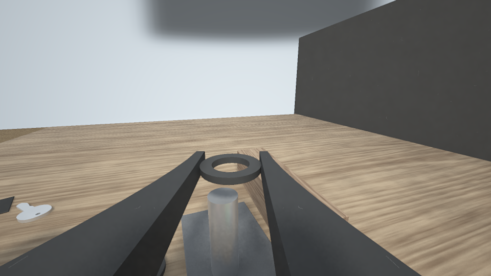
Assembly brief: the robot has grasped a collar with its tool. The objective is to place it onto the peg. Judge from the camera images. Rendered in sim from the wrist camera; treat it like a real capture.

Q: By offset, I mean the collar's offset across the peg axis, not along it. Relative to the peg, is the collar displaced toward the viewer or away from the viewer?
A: Toward the viewer

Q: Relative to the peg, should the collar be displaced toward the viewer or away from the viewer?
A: Away from the viewer

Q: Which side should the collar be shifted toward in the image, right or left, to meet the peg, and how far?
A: Left, 6 mm

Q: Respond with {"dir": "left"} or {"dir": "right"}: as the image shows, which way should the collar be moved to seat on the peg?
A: {"dir": "left"}
